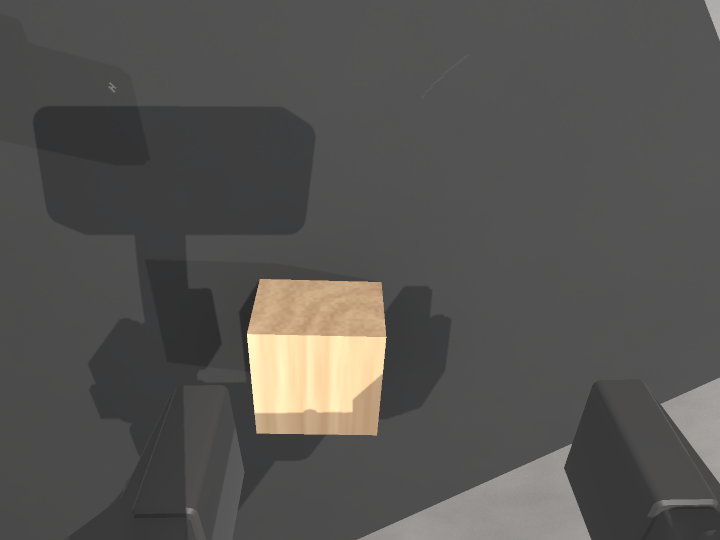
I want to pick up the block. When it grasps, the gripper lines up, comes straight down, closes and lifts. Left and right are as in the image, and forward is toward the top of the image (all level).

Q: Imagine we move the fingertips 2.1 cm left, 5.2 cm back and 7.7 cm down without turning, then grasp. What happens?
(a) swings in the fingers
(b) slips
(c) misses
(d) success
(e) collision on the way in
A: d

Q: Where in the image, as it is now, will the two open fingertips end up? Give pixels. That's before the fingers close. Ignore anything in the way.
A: [233, 352] and [410, 350]

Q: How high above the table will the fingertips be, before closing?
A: 0.9 cm

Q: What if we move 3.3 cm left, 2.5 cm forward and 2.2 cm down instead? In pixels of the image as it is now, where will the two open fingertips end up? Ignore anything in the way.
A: [64, 256] and [393, 253]

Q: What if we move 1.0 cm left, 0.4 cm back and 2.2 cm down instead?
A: [210, 363] and [491, 359]

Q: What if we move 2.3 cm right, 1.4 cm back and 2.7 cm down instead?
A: [360, 377] and [620, 374]

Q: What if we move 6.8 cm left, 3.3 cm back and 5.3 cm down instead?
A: [53, 363] and [264, 361]
